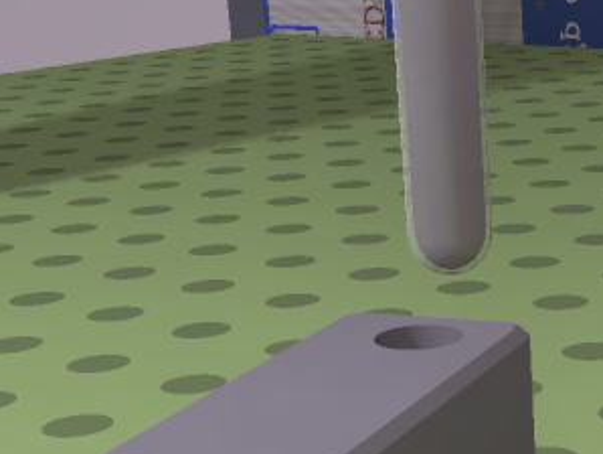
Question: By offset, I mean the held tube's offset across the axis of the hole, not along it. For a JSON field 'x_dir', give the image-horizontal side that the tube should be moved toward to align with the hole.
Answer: left

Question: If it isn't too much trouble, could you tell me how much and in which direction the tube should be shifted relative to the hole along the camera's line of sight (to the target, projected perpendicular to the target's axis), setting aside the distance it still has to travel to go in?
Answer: 2.6 mm away from the camera

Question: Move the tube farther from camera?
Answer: Yes

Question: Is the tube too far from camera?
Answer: No
